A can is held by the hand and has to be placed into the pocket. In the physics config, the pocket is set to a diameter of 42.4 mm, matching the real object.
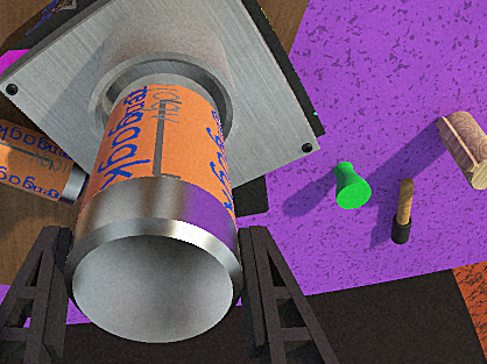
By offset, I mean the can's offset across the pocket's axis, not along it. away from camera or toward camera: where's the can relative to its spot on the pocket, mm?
toward camera, 6.2 mm
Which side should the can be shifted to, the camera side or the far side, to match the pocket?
The far side, 6.2 mm.
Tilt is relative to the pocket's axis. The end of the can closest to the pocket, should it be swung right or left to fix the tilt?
It should be swung left.
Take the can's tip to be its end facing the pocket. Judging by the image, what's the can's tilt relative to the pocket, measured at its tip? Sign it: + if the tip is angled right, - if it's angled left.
3°
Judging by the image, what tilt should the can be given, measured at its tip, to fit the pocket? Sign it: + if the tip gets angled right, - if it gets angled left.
-3°
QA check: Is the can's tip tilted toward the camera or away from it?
The tip is tilted 10° away from the camera.
